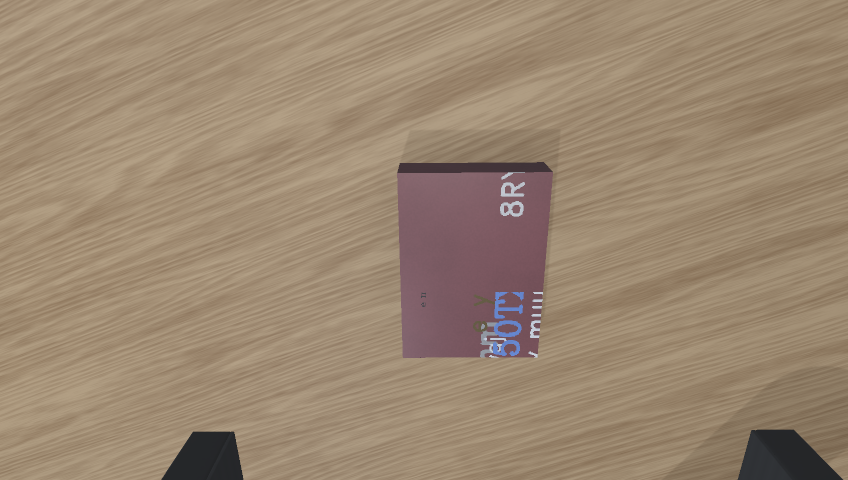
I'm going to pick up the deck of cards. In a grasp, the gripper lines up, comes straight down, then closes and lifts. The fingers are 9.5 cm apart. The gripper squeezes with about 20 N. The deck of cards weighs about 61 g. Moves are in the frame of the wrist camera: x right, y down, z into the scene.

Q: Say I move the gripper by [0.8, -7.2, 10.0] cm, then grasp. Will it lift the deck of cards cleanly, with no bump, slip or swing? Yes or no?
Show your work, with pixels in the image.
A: Open fingertips: [354, 162] and [602, 159]
Their height above the table: 0.8 cm
Way in: clear.
The fingers overlap it by 0.9 cm from their tips.
Width at the pads: 5.7 cm
Once gripped, the pads press on it head-on.
Weight: about 61 g
Center of mass: [470, 263], 4.0 cm horizontally from the middle of where it's gripped
The pads can hold that.
Answer: Yes

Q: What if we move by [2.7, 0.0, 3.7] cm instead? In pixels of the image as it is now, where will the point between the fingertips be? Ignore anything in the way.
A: [574, 398]

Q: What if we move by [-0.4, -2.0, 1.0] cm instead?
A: [462, 345]

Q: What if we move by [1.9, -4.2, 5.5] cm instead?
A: [527, 239]

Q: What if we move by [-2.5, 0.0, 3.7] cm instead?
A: [377, 398]

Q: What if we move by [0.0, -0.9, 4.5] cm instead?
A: [468, 356]
